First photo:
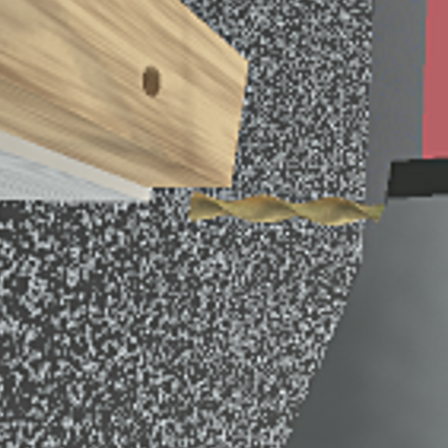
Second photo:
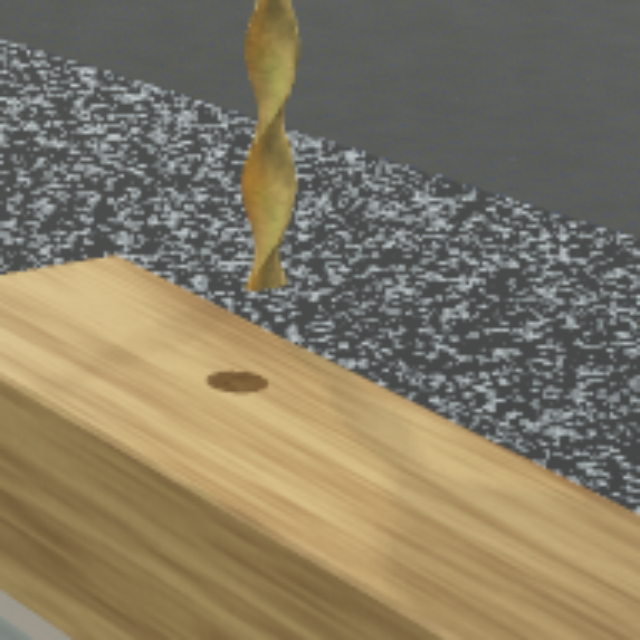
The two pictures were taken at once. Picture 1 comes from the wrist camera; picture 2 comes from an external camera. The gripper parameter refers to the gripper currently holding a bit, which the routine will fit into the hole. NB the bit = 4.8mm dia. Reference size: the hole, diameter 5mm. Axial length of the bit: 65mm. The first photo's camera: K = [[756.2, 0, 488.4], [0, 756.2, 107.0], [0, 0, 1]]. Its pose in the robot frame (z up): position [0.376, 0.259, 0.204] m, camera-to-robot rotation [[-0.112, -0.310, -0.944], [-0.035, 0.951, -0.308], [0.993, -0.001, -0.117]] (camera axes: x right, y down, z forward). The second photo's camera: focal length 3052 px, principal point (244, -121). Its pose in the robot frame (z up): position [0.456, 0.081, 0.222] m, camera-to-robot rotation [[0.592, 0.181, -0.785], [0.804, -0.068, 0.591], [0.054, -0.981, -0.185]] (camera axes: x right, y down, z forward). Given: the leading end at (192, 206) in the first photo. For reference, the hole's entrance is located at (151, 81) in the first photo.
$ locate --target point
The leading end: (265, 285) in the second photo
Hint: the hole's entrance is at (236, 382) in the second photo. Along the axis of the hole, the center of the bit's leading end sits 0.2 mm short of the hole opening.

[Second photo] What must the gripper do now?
Swing the bit's back end 3 degrees toward the viewer, pivoting on its leading end. Shift the bit 1.9 mm to the left and 23.9 mm toward the viewer. Then guide it straight in.
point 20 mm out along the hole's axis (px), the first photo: (276, 80)
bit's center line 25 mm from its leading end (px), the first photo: (337, 211)
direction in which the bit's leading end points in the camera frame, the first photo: [-1.00, -0.02, 0.06]
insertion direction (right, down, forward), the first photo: [-0.99, 0.00, 0.12]
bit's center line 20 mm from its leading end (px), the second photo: (271, 58)
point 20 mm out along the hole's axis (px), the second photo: (250, 137)
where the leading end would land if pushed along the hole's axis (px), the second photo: (265, 288)
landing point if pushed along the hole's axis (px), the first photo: (191, 206)
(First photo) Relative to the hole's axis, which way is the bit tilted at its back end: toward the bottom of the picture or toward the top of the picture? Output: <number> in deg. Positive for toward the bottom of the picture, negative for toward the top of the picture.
1
